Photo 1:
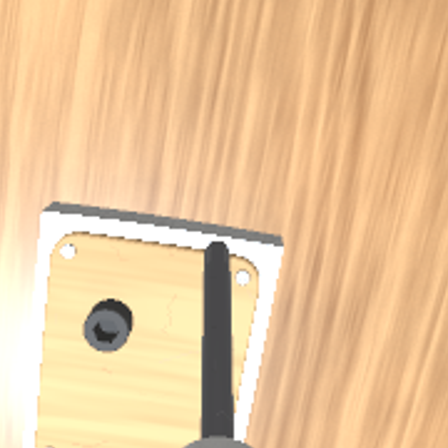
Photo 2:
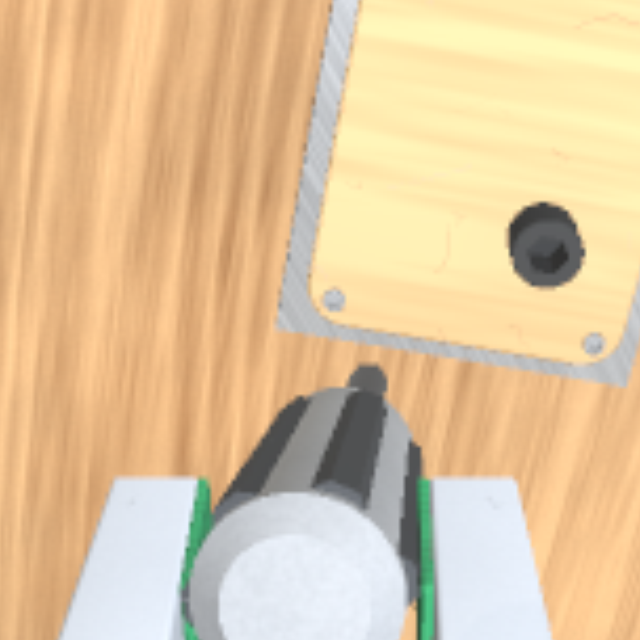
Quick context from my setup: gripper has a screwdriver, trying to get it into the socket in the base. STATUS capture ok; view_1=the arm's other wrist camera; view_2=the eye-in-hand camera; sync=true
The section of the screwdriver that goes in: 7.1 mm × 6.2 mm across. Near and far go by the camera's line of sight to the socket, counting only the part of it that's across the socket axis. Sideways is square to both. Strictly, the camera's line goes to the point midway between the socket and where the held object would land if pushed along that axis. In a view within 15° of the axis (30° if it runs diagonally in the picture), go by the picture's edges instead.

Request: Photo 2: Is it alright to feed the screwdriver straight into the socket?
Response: No. Tilt the screwdriver's tail end 20° away from the camera, pivoting on its tip. Roll it 11° clockwise, as seen from its tail end. Move the screwdriver 35 mm right and 19 mm towards the camera. Then guide it straight in.
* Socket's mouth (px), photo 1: x=105, y=331
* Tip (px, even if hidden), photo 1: x=217, y=250
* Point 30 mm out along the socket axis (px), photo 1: x=86, y=370
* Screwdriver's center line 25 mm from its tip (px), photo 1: x=217, y=305
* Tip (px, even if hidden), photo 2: x=369, y=380
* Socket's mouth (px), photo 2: x=548, y=255
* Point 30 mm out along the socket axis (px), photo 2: x=568, y=324
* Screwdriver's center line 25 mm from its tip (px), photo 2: x=362, y=399
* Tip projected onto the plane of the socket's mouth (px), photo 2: x=369, y=374
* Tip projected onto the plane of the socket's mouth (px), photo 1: x=217, y=248
